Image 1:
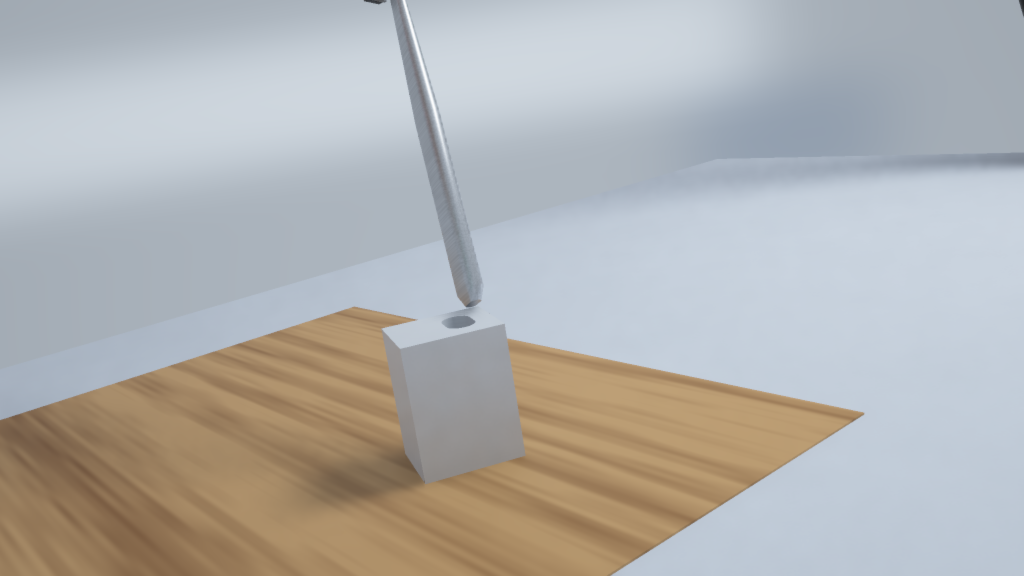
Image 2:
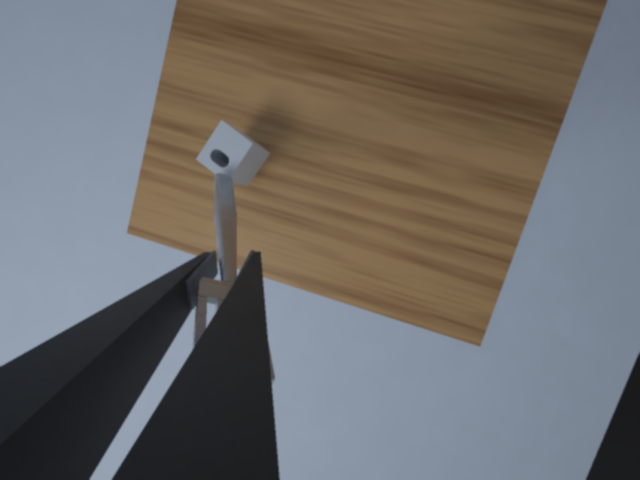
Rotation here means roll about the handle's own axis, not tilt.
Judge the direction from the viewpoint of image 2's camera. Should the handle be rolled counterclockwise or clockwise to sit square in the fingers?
Counterclockwise

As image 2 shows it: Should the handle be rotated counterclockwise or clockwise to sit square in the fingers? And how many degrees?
Counterclockwise, 23 deg

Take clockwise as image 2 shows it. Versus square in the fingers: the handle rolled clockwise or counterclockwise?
Clockwise
